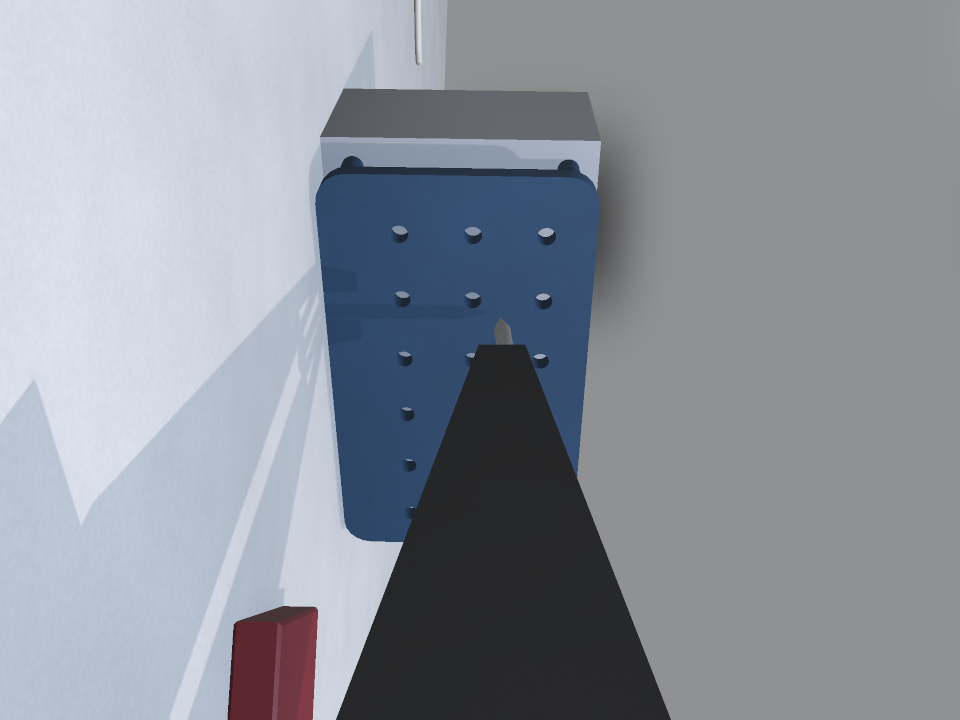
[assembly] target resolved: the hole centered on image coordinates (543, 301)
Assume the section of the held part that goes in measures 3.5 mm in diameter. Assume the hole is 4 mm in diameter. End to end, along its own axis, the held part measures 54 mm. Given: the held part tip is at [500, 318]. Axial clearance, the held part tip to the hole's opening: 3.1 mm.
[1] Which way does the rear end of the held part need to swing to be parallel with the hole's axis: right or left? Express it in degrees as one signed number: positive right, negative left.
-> -4.1
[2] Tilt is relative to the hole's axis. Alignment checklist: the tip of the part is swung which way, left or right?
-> left
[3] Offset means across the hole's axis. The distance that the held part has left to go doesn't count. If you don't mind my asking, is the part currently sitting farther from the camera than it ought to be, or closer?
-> farther
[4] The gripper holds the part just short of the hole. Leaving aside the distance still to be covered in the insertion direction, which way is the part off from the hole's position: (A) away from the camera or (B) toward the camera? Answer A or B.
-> A
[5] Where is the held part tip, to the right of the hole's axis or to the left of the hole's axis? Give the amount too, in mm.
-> 9.6 mm left
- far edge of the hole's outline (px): [543, 309]
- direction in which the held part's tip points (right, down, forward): [-0.05, -0.49, 0.87]
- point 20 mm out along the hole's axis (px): [547, 348]
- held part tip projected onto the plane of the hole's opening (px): [500, 312]
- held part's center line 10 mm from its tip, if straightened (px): [500, 342]
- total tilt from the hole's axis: 4.8°
